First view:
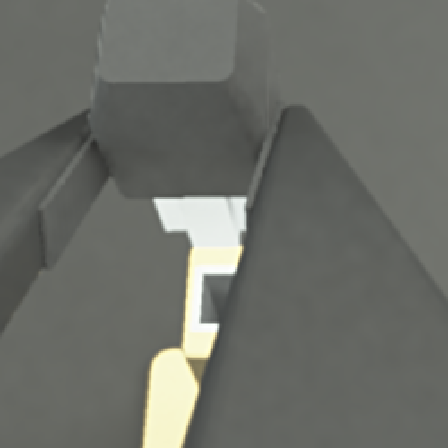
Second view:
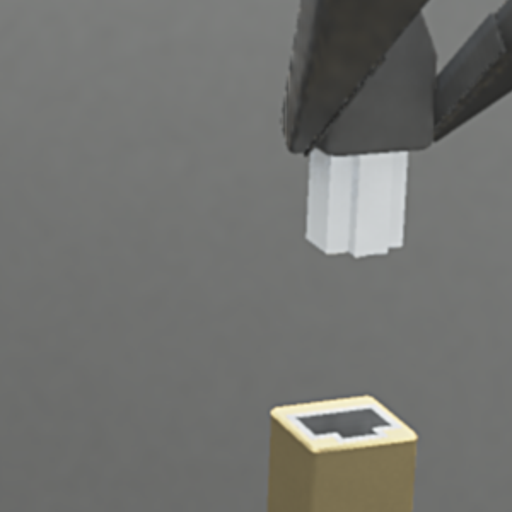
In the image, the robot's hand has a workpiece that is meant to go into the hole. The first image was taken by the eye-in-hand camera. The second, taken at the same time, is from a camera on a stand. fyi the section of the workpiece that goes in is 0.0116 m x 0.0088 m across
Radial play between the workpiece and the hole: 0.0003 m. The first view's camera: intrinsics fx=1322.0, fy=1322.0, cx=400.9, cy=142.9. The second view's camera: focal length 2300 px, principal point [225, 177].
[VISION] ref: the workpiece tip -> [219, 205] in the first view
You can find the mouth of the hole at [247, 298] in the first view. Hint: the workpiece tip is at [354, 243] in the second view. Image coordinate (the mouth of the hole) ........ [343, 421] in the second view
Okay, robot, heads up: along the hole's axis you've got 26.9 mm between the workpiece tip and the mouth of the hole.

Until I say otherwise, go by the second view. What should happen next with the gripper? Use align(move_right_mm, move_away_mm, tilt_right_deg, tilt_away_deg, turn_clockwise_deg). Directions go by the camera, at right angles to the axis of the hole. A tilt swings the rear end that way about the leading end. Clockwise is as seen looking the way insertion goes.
align(-0.1, 0.3, 0, 0, 0)
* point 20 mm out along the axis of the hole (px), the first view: [227, 230]
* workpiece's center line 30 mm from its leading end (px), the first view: [177, 56]
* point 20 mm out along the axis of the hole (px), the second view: [350, 289]
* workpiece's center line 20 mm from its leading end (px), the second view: [361, 105]
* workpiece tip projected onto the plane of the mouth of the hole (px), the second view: [344, 422]
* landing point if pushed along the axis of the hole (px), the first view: [247, 300]
